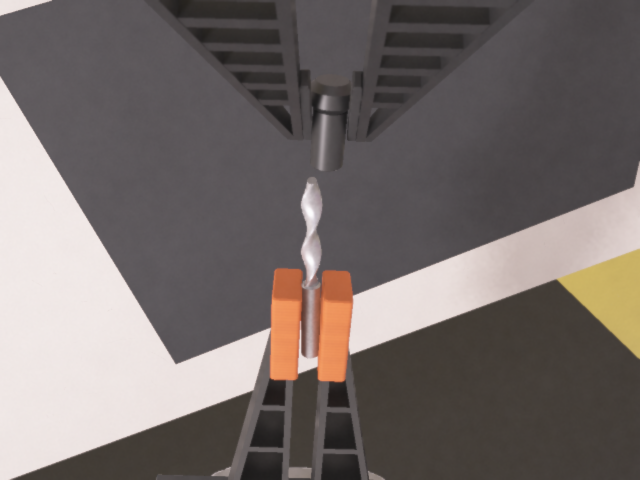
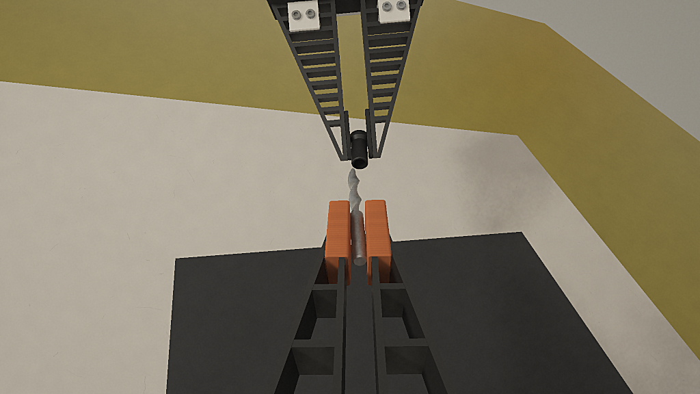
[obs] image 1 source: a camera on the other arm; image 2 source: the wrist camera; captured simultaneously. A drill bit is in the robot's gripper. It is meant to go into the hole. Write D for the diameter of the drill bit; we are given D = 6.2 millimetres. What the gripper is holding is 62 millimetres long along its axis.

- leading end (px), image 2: (353, 172)
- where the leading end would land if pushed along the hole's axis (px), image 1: (313, 162)
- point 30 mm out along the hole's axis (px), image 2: (361, 205)
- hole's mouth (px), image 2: (359, 163)
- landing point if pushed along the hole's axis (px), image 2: (353, 165)
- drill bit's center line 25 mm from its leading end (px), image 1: (311, 257)
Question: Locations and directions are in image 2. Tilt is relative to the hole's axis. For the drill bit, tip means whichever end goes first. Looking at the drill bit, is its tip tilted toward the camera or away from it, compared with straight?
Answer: away
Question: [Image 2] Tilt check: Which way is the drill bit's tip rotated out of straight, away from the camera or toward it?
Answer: The tip is rotated 10° away from the camera.
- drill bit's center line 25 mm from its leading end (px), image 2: (355, 202)
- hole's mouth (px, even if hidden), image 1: (326, 164)
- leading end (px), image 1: (311, 180)
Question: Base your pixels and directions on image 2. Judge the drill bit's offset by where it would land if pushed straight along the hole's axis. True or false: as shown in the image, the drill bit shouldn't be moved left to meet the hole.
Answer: True
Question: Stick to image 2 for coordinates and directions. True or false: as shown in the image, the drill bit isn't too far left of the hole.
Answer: False
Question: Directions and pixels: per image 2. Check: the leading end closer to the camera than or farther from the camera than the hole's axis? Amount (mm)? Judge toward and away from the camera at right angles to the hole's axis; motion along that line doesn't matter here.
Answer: 0.9 mm farther
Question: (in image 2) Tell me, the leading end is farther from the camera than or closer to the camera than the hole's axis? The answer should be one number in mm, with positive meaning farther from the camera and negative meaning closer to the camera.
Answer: 0.9
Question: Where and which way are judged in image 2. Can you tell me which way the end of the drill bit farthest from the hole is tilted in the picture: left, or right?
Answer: Right
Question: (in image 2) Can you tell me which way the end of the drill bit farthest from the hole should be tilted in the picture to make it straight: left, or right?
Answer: Left
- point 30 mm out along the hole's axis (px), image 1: (319, 249)
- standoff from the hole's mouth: 6.0 mm
